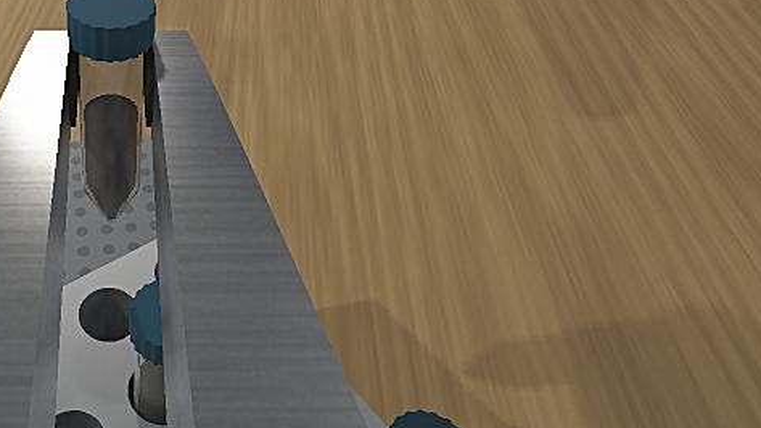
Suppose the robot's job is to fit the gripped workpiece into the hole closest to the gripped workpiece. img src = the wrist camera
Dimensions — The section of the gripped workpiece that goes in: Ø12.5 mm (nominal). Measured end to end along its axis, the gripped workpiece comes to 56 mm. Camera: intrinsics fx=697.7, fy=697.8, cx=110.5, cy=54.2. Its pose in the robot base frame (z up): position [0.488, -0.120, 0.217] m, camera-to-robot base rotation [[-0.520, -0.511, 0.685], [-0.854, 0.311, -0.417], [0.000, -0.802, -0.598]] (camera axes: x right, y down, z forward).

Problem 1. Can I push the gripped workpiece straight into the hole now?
Yes. It's lined up and straight, so push it straight in.

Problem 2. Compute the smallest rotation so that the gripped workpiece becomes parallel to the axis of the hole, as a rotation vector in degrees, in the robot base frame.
[0, 0, 0]

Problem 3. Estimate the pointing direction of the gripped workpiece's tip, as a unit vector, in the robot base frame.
[0.00, 0.00, -1.00]

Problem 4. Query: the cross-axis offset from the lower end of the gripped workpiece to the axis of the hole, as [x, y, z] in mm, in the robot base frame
[0.1, 0.6, 0.0]

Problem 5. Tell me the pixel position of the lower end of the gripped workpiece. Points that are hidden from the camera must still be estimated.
(111, 217)

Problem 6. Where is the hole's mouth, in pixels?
(108, 314)

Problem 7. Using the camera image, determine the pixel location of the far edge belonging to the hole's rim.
(108, 287)

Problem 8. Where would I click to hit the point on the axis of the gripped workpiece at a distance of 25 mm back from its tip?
(111, 134)

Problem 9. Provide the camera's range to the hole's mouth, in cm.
18.8 cm

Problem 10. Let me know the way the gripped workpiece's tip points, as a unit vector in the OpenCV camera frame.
[0.00, 0.80, 0.60]

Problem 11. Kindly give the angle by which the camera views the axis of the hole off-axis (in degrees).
33 deg

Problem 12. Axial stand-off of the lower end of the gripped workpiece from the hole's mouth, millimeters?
37 mm

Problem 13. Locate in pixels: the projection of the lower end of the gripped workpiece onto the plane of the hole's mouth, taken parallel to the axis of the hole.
(111, 313)

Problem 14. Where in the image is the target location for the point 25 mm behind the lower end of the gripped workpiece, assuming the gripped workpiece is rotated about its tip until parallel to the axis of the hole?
(111, 134)
